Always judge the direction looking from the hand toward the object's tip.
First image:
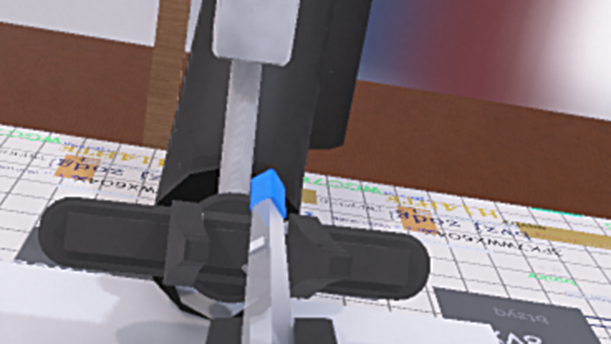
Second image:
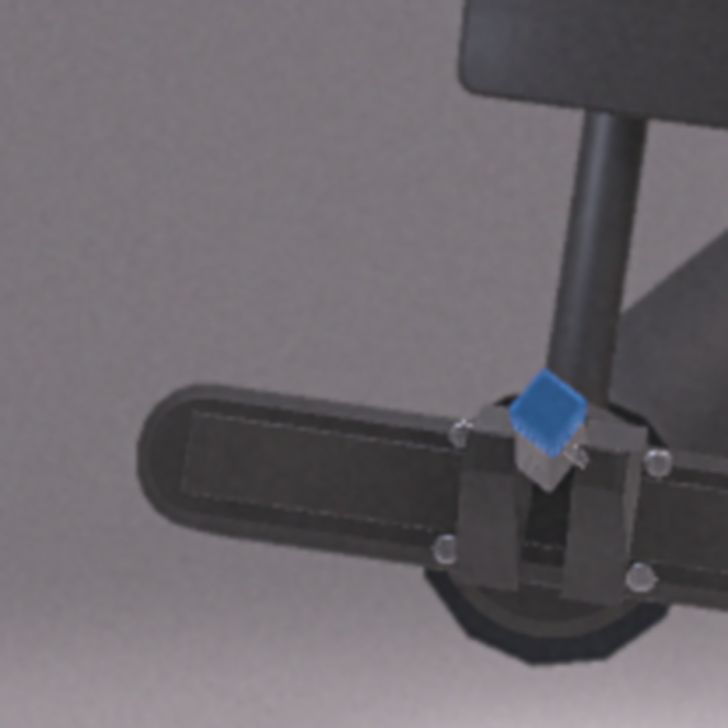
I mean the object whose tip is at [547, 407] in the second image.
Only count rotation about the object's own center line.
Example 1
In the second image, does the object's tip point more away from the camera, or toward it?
Toward

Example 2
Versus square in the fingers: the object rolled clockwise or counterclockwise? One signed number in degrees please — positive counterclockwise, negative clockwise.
30

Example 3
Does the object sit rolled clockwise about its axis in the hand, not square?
No
